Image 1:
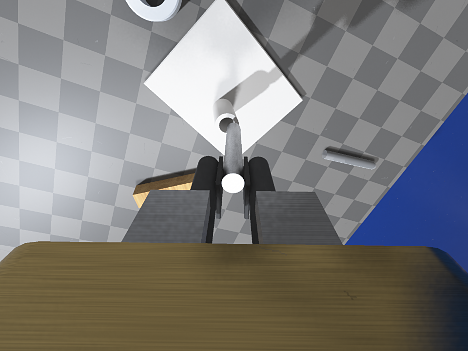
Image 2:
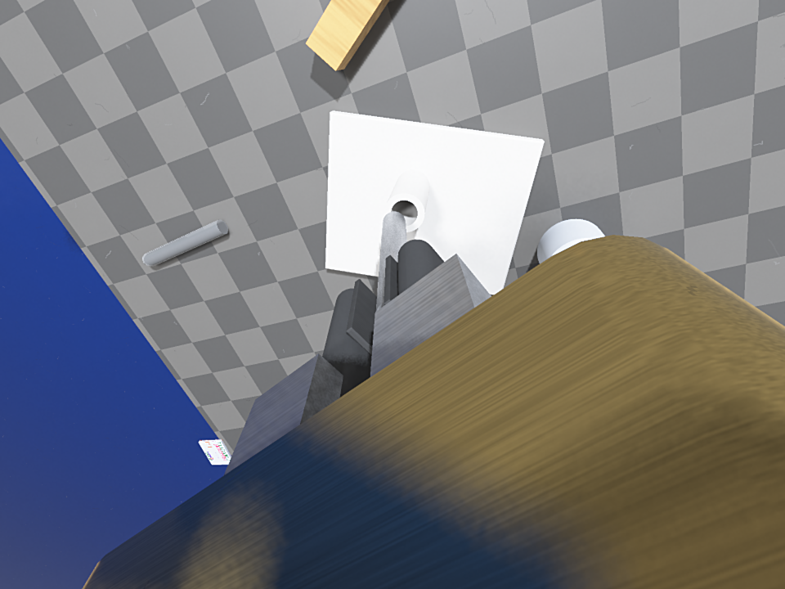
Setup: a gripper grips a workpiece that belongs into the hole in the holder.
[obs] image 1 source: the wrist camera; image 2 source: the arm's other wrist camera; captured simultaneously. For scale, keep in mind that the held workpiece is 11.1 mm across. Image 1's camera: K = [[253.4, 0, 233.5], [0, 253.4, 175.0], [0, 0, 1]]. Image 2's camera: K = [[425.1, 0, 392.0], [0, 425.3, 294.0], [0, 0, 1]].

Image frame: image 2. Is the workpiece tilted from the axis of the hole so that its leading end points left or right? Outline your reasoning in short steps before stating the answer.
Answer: Leading end at [394, 222]
30 mm back along its center line: [394, 246]
If it were straight, that would be at [384, 248]
The difference has a component of 8.1 px right
At about 2.41 px/mm, that's 8.1 / 2.41 = 3.4 mm
Its rear end leans asin(3.4 / 30) = 7° that way, so its leading end points left
Answer: Left
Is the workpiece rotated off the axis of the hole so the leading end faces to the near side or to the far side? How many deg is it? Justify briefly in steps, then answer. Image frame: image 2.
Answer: Leading end at [394, 222]
30 mm back along its center line: [394, 246]
If it were straight, that would be at [384, 248]
The difference has a component of 4.9 px to the near side
At about 2.19 px/mm, that's 4.9 / 2.19 = 2.2 mm
Its rear end leans asin(2.2 / 30) = 4° that way, so its leading end points to the far side
Answer: Far side, 4°
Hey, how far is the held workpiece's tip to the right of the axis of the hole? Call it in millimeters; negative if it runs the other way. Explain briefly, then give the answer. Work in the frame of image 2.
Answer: Leading end at [394, 222], hole at [404, 213]
Gap along the axis ≈ 7.4 mm
Pushed straight in, it lands at [396, 217]
Its miss has a component of 6.5 px left
Scale that way ≈ 2.04 px/mm
Offset = 6.5 / 2.04 = 3.2 mm
Answer: -3.2
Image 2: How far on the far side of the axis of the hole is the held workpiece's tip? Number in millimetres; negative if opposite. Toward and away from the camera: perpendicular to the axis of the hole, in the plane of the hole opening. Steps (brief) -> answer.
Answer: Image 2: leading end at [394, 222], hole at [404, 213]
Image 1: leading end at [233, 129], hole at [227, 125]
Let g be the gap along the axis, d the offset away from image 2's camera, and s the offset to the right in image 2
s ≈ -3.2 mm
In image 2 it looks 5.7 mm out along the axis: 0.35 g + 0.94 d + 0.02 s = 5.7
In image 1 it looks 4.5 mm out along the axis: 0.35 g - 0.28 d - 0.89 s = 4.5
Solving: g = 7.4 mm, d = 3.4 mm
Answer: 3.4
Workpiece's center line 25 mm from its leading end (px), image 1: [233, 140]
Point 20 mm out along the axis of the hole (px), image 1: [229, 134]
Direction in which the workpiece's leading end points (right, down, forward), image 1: [0.00, -0.47, 0.88]
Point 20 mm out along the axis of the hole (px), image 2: [399, 228]
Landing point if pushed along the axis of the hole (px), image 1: [232, 126]
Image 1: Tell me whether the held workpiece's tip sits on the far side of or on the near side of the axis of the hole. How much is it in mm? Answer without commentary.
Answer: Far side, 2.1 mm
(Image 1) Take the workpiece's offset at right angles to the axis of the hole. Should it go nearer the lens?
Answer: Yes
